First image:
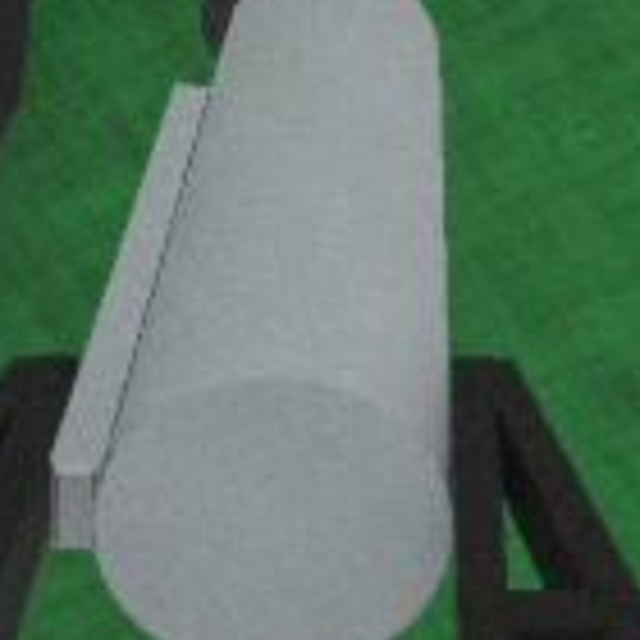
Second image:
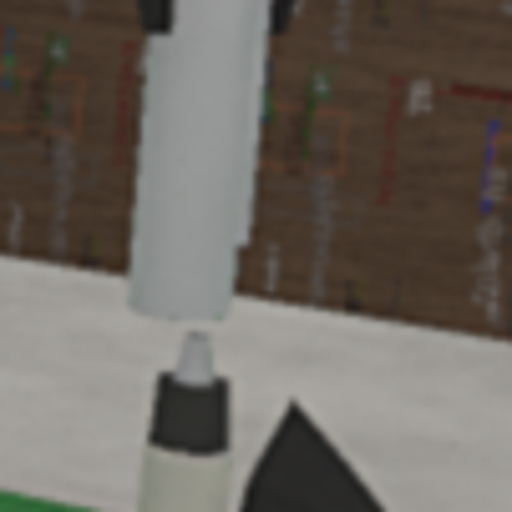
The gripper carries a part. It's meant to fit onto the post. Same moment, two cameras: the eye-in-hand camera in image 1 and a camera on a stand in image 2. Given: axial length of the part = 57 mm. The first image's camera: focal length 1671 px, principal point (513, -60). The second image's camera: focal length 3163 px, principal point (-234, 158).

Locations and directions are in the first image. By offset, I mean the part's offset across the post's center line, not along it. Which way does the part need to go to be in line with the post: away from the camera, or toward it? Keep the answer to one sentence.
It needs to go away from the camera.

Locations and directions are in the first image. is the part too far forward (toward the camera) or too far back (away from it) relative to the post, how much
too far forward, 2.8 mm

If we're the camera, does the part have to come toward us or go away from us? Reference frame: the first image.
away from us

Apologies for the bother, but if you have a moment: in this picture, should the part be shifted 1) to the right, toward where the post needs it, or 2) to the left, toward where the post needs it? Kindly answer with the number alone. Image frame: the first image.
2

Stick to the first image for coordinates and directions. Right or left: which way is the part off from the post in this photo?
It's off to the right.

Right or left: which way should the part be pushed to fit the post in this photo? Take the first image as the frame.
It should be pushed to the left.
